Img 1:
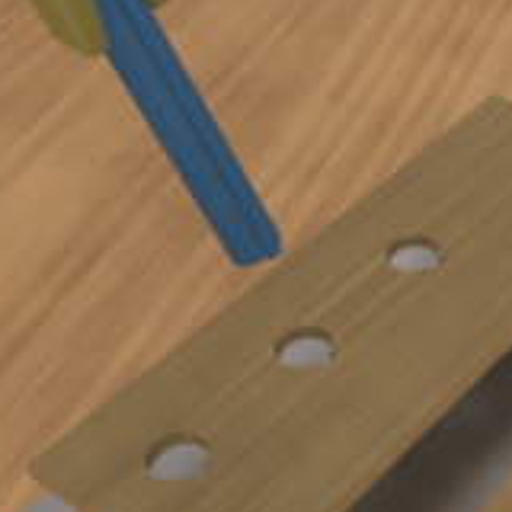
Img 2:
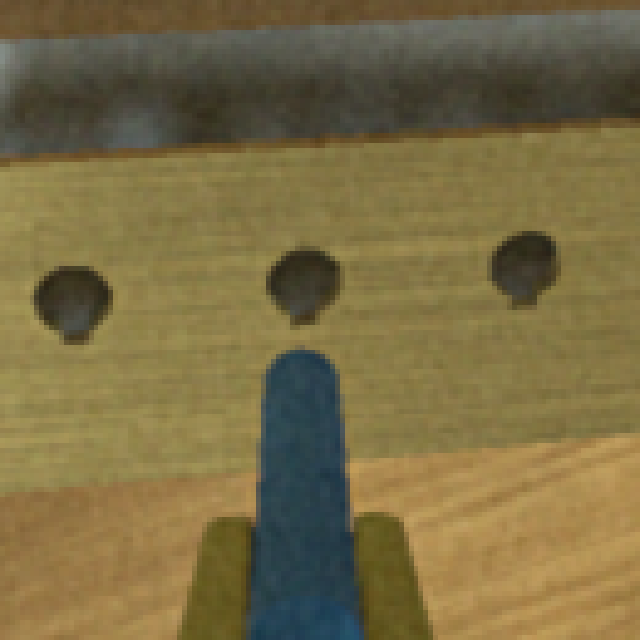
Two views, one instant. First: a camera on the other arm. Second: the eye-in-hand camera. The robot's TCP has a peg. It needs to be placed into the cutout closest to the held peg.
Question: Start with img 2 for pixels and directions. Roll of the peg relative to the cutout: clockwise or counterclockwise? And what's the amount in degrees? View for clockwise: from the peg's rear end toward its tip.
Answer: 1° clockwise
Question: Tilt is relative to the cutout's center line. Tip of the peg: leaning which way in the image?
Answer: Right
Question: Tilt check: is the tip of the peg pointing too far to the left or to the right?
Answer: right
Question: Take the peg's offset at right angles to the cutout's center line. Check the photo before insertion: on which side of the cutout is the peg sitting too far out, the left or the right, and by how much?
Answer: The left, 4 mm
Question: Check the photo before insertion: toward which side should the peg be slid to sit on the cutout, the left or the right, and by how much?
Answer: The right, 4 mm
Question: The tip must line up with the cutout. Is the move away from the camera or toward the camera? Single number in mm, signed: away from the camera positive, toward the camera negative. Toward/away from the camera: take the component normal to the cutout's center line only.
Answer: 2
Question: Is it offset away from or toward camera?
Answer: Toward
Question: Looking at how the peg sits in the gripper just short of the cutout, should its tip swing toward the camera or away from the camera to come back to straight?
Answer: Its tip should swing 15° toward the camera.
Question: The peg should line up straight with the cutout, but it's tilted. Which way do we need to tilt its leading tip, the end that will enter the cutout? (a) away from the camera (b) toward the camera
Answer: b
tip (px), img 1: (255, 247)
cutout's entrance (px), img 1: (303, 346)
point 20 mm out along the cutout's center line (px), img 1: (286, 272)
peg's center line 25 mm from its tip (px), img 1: (192, 141)
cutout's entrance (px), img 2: (304, 282)
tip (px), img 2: (301, 385)
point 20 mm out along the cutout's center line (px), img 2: (325, 352)
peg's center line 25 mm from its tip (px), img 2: (302, 457)
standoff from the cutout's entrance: 29 mm
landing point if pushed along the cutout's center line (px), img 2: (273, 278)
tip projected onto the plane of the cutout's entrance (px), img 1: (283, 357)
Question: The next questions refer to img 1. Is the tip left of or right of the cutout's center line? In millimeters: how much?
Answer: 4 mm left
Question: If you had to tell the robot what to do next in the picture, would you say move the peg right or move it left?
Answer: I'd say move it right.
